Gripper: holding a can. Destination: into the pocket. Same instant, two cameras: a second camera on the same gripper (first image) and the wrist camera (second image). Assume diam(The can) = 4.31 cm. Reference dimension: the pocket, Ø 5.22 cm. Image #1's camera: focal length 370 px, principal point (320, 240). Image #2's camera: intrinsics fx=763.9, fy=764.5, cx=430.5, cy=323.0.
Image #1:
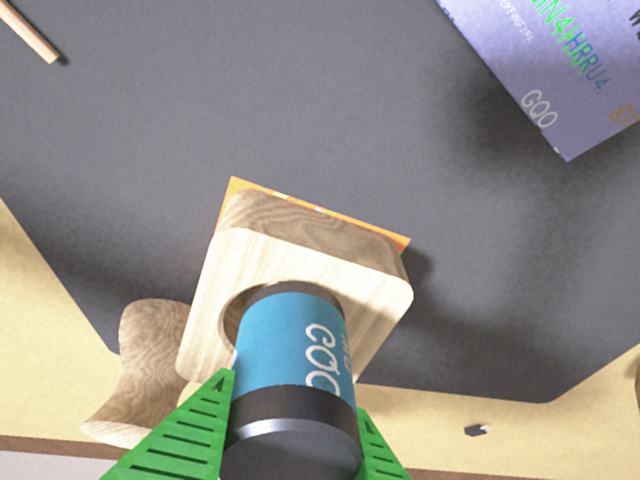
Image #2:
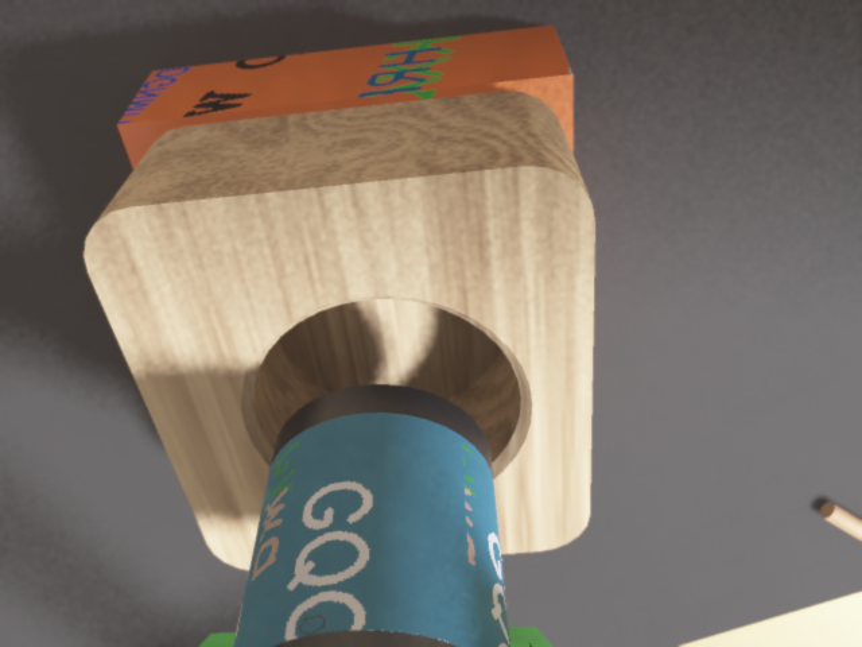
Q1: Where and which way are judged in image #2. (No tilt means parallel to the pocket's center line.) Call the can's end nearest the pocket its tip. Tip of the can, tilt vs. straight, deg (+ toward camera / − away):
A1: 2°
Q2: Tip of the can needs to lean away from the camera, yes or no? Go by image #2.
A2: Yes
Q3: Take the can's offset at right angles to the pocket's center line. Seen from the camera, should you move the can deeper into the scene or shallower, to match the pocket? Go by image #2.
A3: Shallower
